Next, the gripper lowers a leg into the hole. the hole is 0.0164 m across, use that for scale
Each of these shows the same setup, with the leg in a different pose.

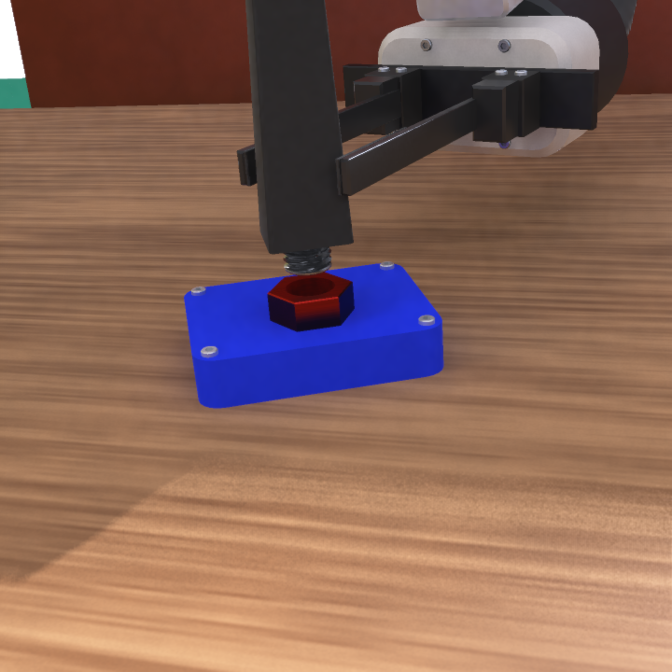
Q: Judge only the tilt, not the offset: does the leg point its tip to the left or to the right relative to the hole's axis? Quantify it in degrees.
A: 0°

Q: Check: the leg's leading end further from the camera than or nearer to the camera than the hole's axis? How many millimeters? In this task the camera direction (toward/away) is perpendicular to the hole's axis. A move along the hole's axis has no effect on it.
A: Nearer, 0.1 mm

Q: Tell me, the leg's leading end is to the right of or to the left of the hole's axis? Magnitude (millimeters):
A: 0.0 mm

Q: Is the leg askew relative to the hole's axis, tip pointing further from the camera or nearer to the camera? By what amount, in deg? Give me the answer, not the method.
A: 0°

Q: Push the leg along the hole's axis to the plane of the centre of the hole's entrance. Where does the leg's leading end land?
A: (310, 286)

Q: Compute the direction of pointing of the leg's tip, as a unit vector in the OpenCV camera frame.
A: [0.07, 0.91, 0.41]

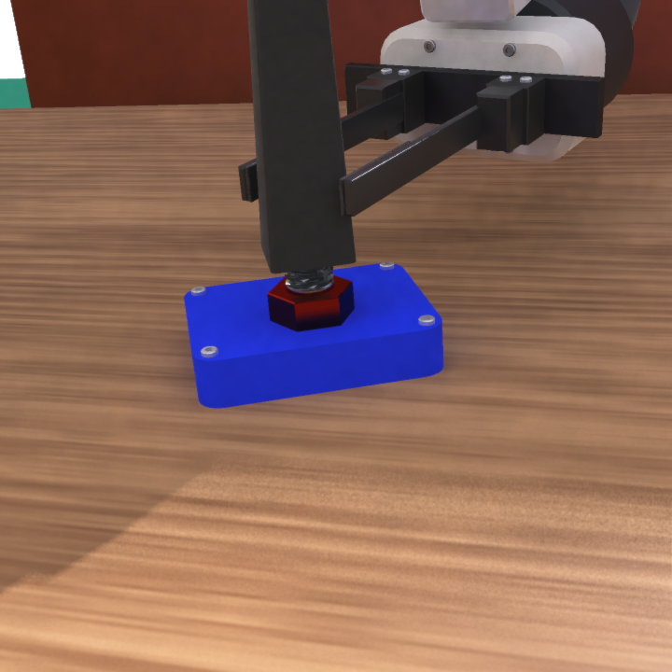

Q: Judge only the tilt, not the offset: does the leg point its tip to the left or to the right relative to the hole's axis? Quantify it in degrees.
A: 0°

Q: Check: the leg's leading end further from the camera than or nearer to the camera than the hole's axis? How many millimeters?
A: Nearer, 4.9 mm

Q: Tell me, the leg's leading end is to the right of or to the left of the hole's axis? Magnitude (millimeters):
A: Right, 0.1 mm

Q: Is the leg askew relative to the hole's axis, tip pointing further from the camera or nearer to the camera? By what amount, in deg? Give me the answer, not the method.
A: Further, 2°

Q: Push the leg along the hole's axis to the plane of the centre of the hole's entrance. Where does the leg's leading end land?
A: (310, 292)

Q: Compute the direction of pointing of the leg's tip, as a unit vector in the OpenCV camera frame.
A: [0.06, 0.89, 0.45]
